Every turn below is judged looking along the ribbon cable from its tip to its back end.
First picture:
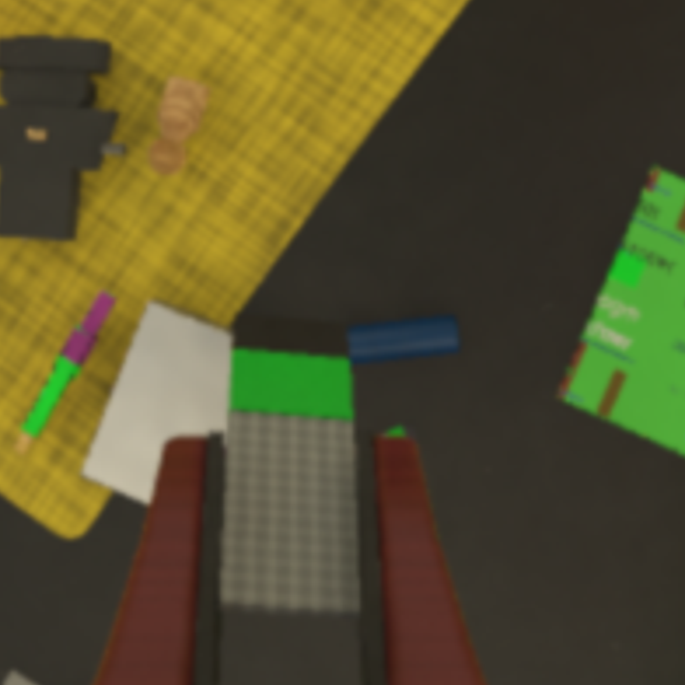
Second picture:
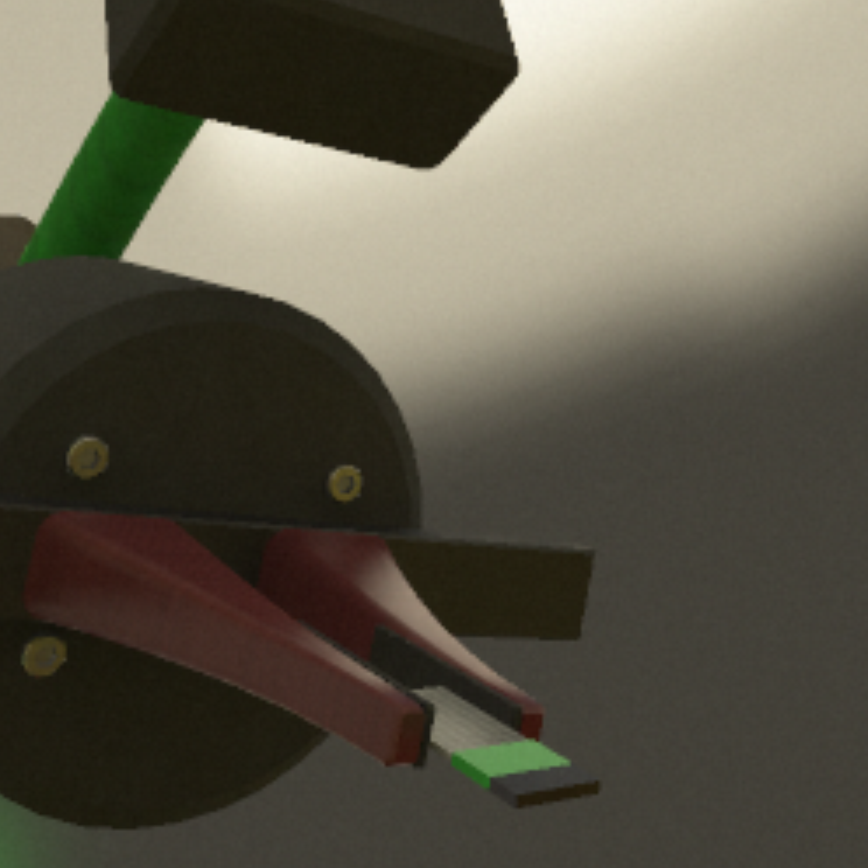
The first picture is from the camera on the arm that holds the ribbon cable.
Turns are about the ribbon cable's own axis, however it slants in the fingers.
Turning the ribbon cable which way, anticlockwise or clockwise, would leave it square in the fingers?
clockwise
